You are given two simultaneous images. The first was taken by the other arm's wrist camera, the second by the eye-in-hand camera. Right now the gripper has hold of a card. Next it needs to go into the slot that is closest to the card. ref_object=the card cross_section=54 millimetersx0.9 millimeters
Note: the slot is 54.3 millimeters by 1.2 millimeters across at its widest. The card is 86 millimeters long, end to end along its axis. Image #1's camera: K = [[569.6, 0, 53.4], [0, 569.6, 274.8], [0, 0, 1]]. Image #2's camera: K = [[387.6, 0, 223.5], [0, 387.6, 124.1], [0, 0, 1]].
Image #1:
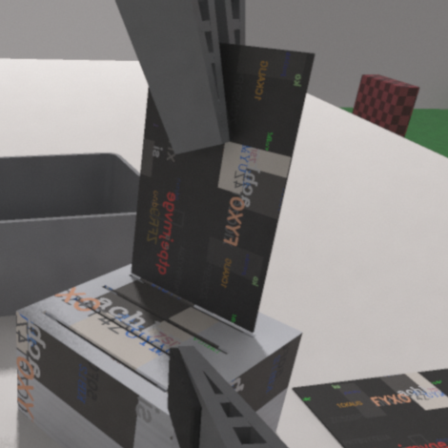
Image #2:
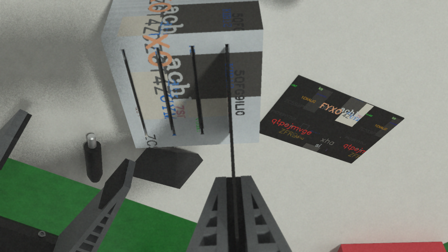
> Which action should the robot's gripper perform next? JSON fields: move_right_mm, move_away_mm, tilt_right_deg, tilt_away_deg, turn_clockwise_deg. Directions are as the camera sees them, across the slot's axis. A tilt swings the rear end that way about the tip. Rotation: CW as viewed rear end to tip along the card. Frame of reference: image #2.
{"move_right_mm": -0.1, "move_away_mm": 0.0, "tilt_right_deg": 0, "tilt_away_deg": 0, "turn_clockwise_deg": 0}
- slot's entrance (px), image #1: (186, 302)
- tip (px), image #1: (187, 300)
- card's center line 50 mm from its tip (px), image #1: (207, 164)
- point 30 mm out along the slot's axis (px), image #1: (198, 225)
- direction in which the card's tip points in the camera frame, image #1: [-0.02, 0.88, 0.47]
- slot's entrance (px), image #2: (228, 93)
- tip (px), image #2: (228, 94)
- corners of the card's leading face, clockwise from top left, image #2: (226, 49), (228, 49), (231, 131), (229, 131)
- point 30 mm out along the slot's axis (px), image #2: (231, 141)
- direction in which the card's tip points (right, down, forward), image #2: [-0.03, -0.72, 0.69]
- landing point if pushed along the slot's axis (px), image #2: (228, 93)
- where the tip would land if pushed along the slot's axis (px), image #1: (186, 302)
